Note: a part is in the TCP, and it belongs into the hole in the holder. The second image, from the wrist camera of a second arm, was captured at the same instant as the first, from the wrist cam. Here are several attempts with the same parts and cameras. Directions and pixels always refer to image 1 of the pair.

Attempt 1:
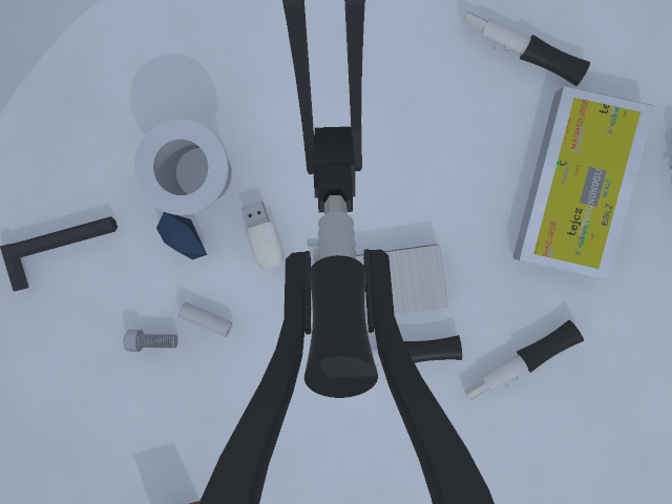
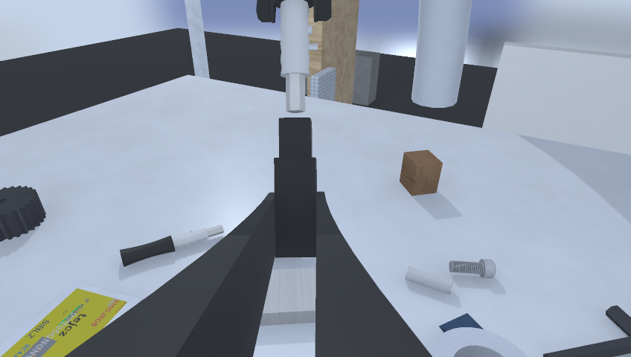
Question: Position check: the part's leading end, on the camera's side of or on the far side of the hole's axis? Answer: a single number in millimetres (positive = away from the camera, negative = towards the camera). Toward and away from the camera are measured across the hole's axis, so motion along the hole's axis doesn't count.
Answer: 0.0
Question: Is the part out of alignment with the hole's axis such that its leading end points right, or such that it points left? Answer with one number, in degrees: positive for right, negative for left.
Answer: 0
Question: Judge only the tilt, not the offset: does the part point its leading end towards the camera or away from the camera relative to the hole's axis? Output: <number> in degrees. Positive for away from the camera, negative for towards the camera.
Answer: 0
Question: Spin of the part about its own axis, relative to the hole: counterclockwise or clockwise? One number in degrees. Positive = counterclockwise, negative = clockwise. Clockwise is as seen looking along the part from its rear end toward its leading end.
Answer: 0
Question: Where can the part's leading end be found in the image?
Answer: (335, 203)

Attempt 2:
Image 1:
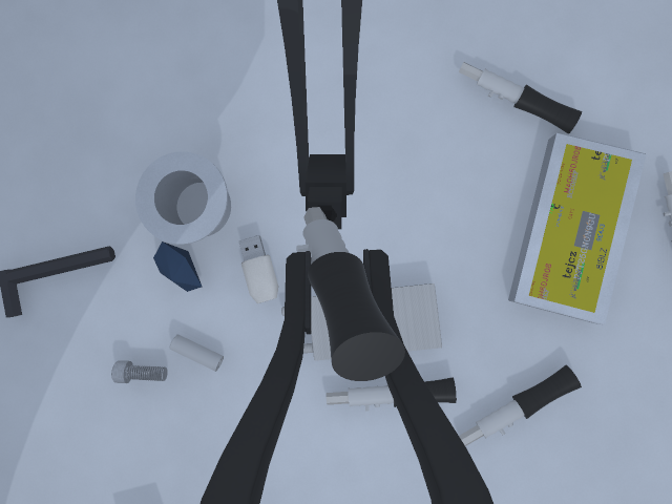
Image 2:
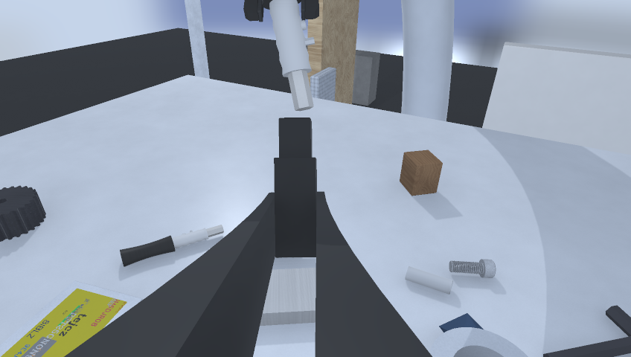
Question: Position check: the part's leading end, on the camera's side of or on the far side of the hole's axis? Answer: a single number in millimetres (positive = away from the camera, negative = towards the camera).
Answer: -1.0
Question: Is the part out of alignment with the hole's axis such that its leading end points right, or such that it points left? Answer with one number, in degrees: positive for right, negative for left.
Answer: -11
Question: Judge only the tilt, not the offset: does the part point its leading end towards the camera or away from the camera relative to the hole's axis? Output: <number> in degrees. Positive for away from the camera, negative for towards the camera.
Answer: 1
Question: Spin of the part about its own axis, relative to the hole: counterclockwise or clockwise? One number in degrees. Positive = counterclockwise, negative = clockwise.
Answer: 1
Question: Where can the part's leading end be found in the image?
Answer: (314, 215)

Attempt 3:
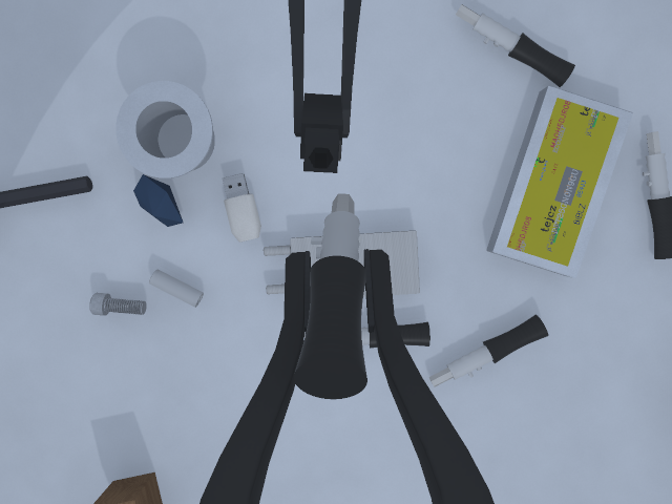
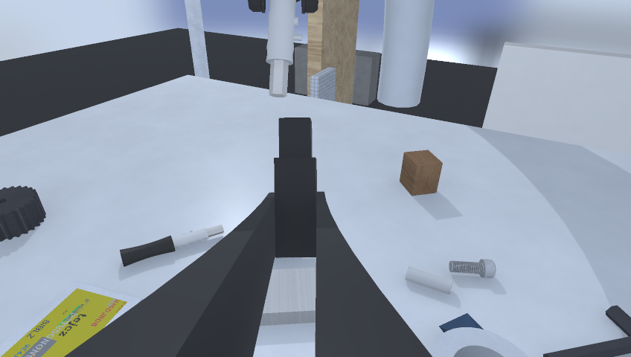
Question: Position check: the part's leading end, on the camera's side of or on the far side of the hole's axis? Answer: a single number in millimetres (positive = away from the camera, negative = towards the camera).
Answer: 9.8
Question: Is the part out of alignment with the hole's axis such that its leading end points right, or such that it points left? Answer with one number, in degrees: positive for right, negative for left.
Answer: 4
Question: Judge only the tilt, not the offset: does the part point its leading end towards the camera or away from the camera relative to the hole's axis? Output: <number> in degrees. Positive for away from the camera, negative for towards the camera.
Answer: -1
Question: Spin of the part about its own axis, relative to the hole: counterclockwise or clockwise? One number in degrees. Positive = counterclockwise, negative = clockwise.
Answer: 3
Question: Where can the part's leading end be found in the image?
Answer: (343, 202)

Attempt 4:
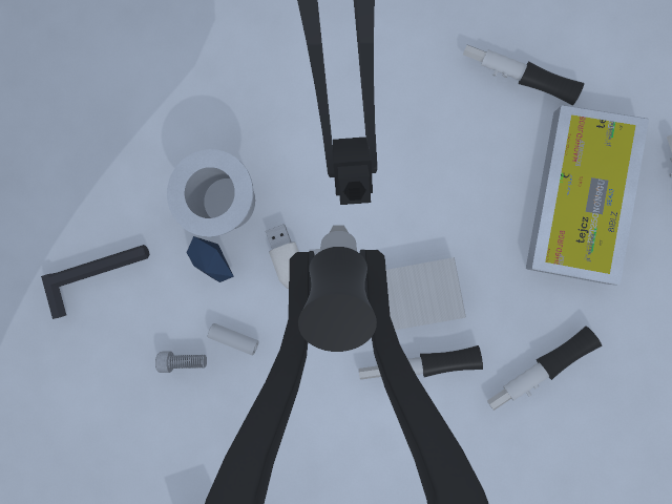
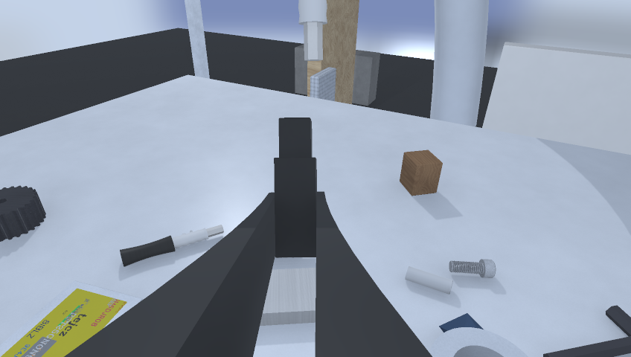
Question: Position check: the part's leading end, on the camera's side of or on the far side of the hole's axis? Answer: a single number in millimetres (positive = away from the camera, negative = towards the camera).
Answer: 5.5
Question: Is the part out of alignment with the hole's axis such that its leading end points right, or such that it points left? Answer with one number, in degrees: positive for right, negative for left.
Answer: 0
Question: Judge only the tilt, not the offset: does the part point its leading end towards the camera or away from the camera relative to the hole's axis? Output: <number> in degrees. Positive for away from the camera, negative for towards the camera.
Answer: 12
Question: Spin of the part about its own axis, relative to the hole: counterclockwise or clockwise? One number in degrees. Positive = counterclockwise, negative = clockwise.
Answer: -3
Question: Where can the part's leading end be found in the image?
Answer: (338, 234)

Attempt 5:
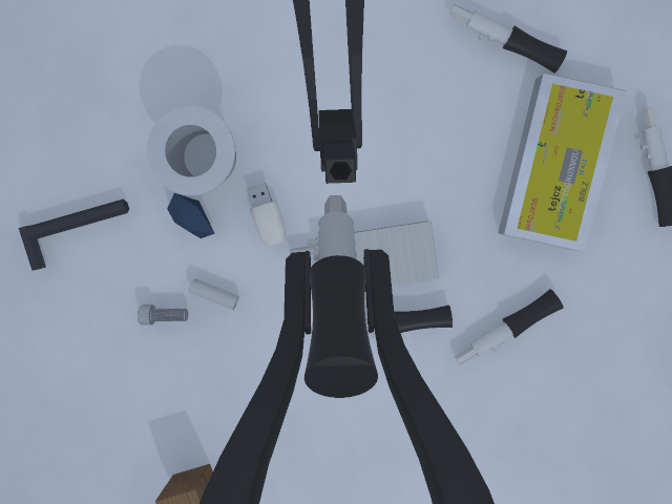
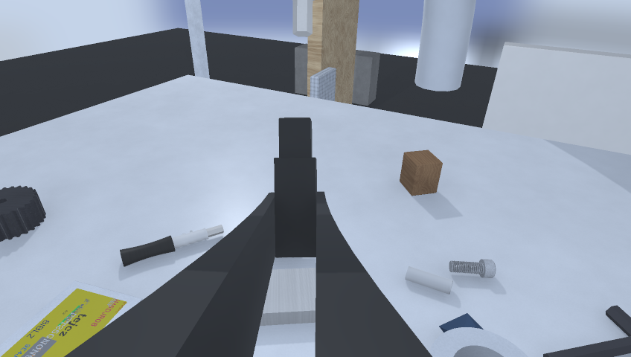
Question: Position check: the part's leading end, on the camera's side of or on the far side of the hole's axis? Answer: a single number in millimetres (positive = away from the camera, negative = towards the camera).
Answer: -2.8
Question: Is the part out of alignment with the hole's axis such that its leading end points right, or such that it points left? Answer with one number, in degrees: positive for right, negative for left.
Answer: 1
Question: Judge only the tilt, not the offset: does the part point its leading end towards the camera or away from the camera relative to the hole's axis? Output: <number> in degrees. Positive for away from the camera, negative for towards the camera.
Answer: 1
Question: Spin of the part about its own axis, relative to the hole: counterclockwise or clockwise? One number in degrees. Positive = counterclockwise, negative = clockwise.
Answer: 0
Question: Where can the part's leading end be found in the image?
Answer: (335, 203)

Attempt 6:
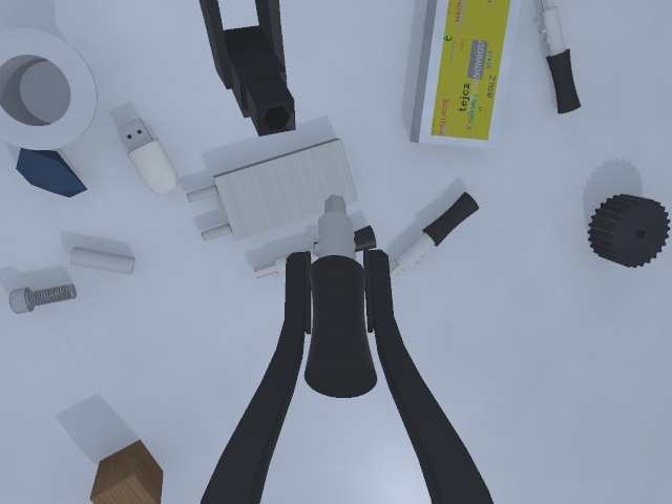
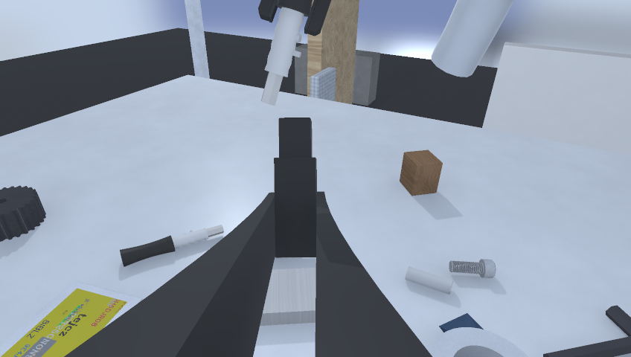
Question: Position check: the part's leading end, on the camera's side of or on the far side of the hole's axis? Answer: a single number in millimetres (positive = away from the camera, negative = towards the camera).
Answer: 28.4
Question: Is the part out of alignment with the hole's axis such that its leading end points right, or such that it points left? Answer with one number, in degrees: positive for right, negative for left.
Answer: 12
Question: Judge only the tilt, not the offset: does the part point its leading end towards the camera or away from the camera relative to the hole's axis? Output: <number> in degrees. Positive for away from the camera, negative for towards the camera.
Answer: 19
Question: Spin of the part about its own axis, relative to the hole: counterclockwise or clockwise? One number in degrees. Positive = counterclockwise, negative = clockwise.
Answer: -15
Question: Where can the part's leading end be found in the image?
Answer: (335, 203)
